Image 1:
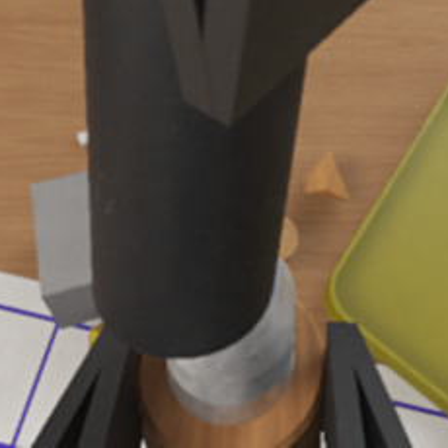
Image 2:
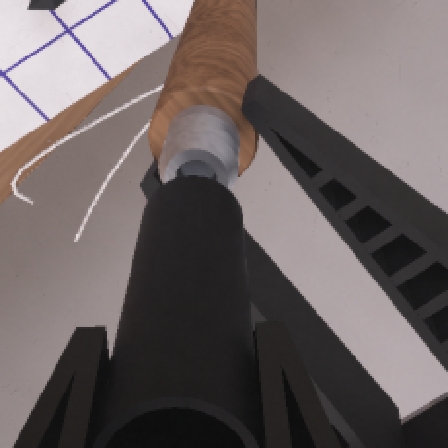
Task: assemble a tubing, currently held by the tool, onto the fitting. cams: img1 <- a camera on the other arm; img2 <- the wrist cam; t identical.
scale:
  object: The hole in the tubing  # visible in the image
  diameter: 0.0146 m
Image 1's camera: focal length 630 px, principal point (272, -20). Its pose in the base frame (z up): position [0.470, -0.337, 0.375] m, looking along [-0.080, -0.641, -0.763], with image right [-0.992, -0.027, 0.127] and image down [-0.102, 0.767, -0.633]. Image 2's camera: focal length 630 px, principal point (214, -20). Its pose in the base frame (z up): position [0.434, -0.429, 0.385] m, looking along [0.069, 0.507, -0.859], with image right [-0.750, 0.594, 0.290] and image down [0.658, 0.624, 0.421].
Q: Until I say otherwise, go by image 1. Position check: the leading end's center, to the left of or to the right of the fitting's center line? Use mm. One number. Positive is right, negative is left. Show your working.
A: Leading end at (185, 274), fitting at (227, 272)
Gap along the axis ≈ 4.8 mm
Pushed straight on, it lands at (188, 307)
Its miss has a component of 41.4 px left
Scale that way ≈ 10.18 px/mm
Offset = 41.4 / 10.18 = 4.1 mm
Answer: -4.1
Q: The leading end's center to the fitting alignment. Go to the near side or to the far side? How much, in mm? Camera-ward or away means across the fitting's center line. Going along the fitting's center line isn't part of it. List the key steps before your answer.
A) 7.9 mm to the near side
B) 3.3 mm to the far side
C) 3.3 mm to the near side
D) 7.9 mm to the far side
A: Image 1: leading end at (185, 274), fitting at (227, 272)
Image 2: leading end at (193, 222), fitting at (196, 178)
Let g be the gap along the axis, d the offset away from image 1's camera, and s the offset to the right in image 1
s ≈ -4.1 mm
In image 1 it looks 0.2 mm out along the axis: 0.62 g + 0.79 d + 0.04 s = 0.2
In image 2 it looks 6.9 mm out along the axis: 0.51 g - 0.46 d - 0.72 s = 6.9
Solving: g = 4.8 mm, d = -3.3 mm
Answer: B
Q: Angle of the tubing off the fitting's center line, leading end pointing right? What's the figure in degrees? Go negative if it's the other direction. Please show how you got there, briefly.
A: Leading end at (185, 274)
10 mm back along its center line: (189, 193)
If it were straight, that would be at (177, 195)
The difference has a component of 12.2 px right
At about 11.78 px/mm, that's 12.2 / 11.78 = 1.0 mm
Its back end leans asin(1.0 / 10) = 6° that way, so its leading end points left
Answer: -6
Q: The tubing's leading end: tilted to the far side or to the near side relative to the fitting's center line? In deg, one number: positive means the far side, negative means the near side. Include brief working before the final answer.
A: Leading end at (185, 274)
10 mm back along its center line: (189, 193)
If it were straight, that would be at (177, 195)
The difference has a component of 1.0 px to the far side
At about 8.73 px/mm, that's 1.0 / 8.73 = 0.1 mm
Its back end leans asin(0.1 / 10) = 1° that way, so its leading end points to the near side
Answer: -1
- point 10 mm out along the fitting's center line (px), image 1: (223, 200)
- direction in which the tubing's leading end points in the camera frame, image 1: [-0.10, 0.90, 0.43]
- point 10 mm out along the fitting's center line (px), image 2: (190, 212)
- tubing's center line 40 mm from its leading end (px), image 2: (179, 426)
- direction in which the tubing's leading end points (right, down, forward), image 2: [0.00, -0.14, 0.99]
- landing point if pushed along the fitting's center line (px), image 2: (195, 206)
